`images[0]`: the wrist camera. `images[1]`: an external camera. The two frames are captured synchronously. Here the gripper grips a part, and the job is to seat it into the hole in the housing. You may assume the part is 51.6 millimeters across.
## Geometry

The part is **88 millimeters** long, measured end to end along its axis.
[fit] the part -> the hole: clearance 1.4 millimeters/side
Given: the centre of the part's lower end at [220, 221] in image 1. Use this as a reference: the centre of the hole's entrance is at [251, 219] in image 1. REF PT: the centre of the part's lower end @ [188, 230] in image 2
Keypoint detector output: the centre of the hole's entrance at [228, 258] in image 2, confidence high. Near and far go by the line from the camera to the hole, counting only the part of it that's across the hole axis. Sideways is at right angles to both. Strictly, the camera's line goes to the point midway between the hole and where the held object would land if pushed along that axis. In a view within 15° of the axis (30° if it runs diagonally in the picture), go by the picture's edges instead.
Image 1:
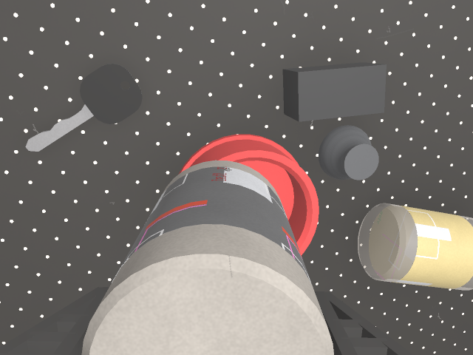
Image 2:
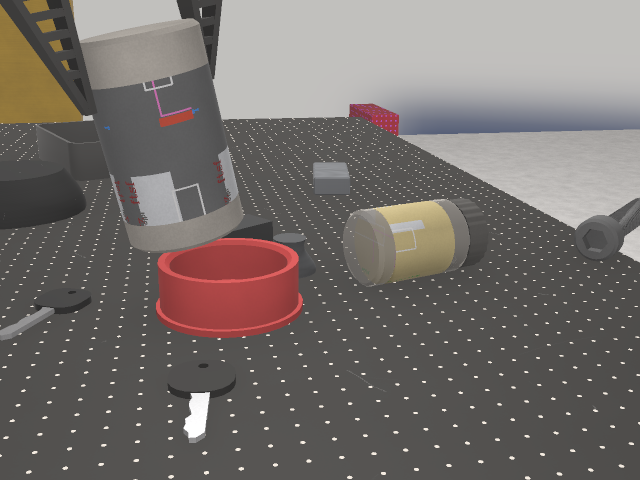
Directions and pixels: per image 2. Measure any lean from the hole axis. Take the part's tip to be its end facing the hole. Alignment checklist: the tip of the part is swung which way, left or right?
right
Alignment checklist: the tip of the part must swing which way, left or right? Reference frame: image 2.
left
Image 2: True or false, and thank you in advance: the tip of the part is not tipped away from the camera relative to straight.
False
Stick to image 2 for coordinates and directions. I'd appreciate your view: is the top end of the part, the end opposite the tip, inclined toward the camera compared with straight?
Yes
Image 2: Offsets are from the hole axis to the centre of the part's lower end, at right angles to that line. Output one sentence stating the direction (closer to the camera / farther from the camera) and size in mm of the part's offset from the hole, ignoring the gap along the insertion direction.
The part is 3 mm closer to the camera.
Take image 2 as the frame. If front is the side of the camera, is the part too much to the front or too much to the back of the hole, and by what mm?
Too much to the front, 3 mm.
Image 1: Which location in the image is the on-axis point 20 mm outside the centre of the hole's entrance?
[262, 239]
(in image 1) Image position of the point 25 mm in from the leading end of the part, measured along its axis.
[218, 246]
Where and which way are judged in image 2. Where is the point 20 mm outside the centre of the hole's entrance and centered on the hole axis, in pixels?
[227, 216]
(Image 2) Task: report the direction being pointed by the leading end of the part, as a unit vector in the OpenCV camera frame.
[0.17, 0.91, 0.37]
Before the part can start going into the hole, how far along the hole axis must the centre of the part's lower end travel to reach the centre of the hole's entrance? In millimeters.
15 mm
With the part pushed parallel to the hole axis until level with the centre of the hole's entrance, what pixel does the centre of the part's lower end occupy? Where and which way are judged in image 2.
[189, 262]
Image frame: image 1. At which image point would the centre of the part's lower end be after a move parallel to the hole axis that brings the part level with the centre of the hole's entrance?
[214, 207]
